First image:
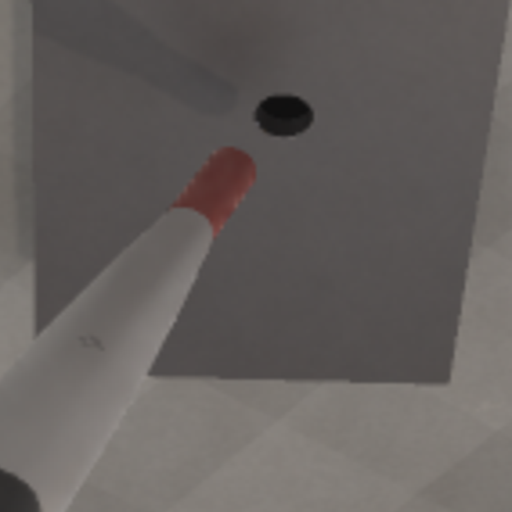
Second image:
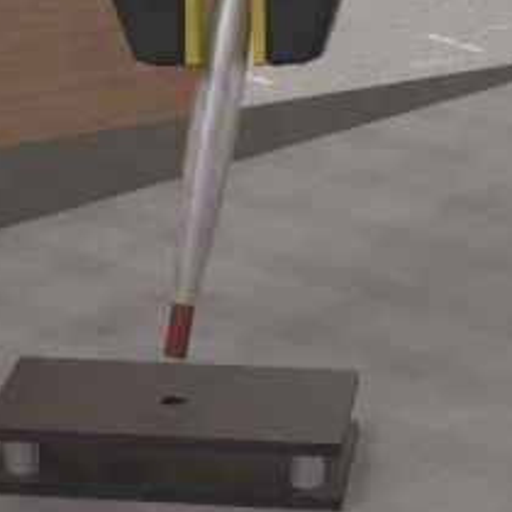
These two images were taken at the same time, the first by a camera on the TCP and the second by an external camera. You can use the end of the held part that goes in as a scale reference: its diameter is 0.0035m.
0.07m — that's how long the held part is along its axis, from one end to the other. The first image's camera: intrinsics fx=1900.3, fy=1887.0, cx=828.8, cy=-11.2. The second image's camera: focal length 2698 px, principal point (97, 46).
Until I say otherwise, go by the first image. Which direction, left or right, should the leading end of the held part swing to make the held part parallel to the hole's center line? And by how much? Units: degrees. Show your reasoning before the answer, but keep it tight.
Leading end at (233, 167)
30 mm back along its center line: (33, 437)
If it were straight, that would be at (190, 510)
The difference has a component of 163.2 px left
At about 18.96 px/mm, that's 163.2 / 18.96 = 8.6 mm
Its rear end leans asin(8.6 / 30) = 17° that way, so its leading end points right
Answer: 17° left
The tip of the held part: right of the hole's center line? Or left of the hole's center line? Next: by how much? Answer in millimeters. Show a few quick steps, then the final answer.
Leading end at (233, 167), hole at (284, 116)
Gap along the axis ≈ 5.7 mm
Pushed straight in, it lands at (239, 116)
Its miss has a component of 44.4 px left
Scale that way ≈ 14.47 px/mm
Offset = 44.4 / 14.47 = 3.1 mm
Answer: 3.1 mm left
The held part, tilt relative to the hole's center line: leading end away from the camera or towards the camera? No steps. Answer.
Away
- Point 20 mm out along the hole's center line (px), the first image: (265, 312)
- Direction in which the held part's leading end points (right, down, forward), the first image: [0.08, -0.41, 0.91]
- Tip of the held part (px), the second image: (174, 357)
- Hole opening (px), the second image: (174, 400)
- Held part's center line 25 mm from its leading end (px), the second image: (201, 195)
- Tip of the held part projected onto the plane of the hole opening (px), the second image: (175, 393)
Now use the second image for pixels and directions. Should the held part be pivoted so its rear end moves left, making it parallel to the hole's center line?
Yes
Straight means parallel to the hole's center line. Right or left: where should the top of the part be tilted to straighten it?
left
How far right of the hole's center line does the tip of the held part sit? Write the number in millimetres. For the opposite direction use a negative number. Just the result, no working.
0.2
